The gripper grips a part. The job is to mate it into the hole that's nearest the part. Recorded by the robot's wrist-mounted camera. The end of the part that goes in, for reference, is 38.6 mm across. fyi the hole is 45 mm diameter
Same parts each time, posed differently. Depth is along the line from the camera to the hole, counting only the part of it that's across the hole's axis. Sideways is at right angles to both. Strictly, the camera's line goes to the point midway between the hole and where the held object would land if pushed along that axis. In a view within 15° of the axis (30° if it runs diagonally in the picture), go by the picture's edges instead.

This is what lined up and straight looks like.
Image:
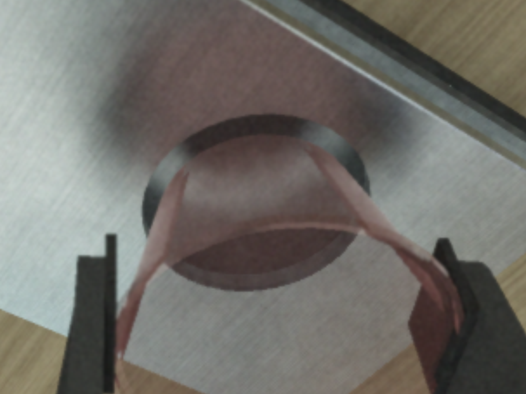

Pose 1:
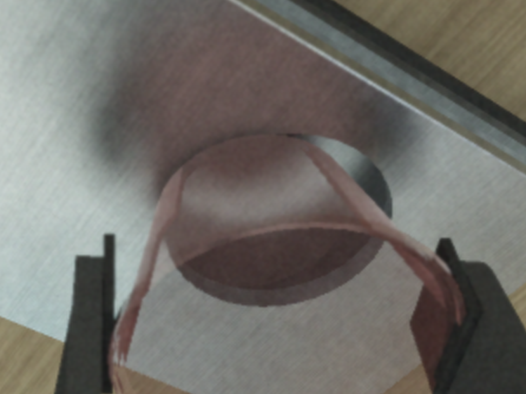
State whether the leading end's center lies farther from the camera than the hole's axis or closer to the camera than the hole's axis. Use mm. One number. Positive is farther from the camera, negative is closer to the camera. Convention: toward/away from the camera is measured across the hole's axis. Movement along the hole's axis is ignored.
-4.7

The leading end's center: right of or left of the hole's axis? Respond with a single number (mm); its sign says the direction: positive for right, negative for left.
-4.2

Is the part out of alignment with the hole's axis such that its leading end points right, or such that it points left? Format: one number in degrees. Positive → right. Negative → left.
-1

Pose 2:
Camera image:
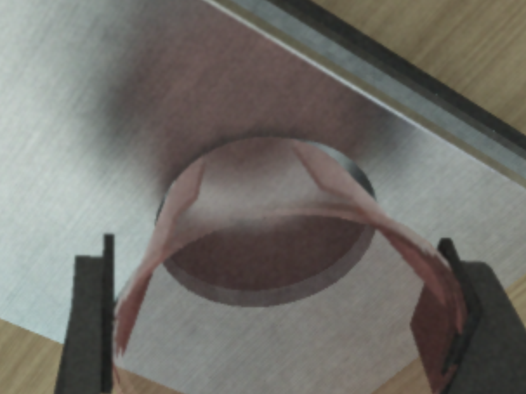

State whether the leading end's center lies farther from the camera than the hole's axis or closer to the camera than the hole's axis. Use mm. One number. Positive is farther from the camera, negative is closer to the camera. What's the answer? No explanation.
-4.6

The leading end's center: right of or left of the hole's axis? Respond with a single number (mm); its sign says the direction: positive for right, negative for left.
-0.9

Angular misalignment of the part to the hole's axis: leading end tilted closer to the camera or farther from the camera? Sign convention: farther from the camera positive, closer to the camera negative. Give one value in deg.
4

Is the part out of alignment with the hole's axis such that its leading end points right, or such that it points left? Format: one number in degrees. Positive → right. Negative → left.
0

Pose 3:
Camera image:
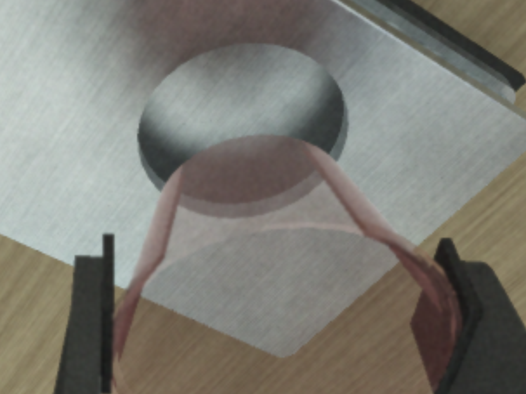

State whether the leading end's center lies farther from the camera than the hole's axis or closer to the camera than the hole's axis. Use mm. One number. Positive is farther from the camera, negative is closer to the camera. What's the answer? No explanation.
2.1

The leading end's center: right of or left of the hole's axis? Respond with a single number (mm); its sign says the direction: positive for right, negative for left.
-0.5

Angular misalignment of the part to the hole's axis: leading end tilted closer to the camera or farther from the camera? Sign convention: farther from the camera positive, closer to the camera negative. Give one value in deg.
0

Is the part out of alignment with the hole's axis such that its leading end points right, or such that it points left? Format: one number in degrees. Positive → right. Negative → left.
0

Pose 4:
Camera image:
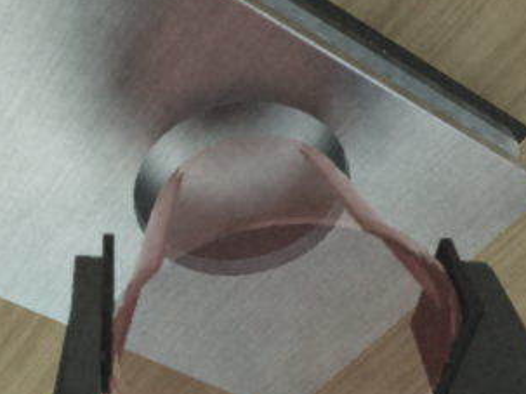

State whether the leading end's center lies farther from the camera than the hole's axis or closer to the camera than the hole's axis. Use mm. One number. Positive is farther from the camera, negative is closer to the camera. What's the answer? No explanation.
-2.4

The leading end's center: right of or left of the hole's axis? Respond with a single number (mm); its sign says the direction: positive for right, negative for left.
0.9

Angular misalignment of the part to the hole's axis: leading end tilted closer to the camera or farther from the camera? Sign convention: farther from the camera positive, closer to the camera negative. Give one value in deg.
0

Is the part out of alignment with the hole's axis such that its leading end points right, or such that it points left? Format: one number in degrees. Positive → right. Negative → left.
0

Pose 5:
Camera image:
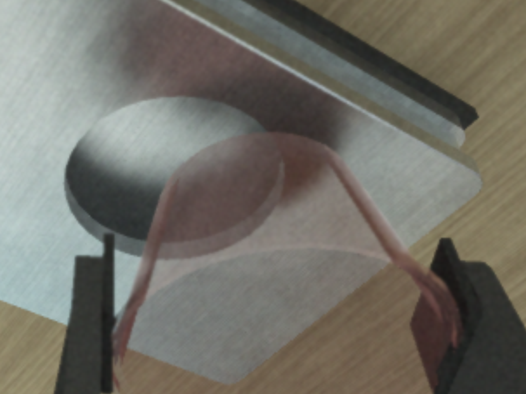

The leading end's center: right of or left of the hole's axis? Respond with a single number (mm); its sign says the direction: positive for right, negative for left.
16.0

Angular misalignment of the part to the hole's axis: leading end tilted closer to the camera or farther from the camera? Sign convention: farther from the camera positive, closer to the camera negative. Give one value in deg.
0

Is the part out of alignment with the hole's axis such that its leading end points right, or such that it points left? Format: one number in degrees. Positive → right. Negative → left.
0

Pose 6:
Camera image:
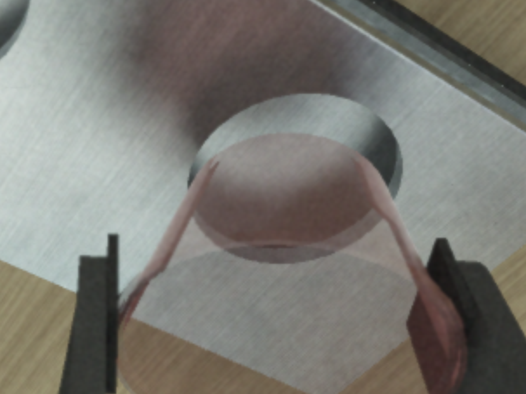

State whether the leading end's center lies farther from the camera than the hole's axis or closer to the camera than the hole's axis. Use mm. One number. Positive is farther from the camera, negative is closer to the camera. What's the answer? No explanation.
-6.4

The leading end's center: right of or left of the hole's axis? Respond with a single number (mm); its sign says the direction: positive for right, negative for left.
-2.5

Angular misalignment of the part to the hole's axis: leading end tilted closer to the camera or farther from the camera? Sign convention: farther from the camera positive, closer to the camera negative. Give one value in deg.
-2

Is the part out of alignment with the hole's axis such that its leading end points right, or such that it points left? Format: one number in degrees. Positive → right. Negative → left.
10

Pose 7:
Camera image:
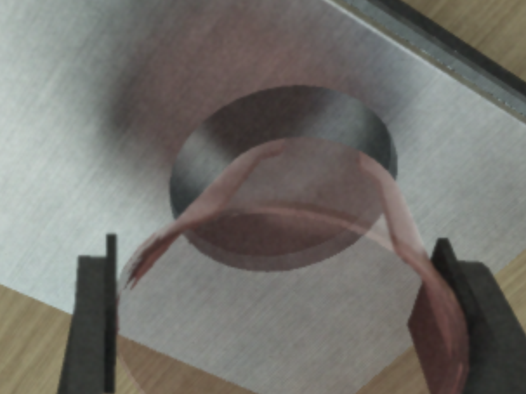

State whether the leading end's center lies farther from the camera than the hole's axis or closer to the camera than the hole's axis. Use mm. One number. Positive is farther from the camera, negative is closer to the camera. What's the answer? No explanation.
5.7

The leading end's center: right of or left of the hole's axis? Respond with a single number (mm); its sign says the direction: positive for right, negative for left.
2.4

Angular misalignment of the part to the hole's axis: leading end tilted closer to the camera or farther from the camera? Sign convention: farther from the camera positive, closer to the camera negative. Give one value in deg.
6

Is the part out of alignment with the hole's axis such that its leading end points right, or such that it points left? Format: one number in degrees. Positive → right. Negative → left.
16
